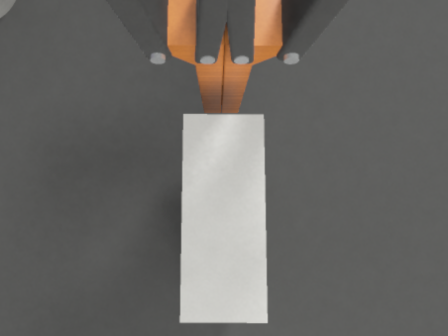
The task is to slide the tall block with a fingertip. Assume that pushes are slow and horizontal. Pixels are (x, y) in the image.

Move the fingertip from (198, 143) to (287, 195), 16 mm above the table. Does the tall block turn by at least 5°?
Yes.
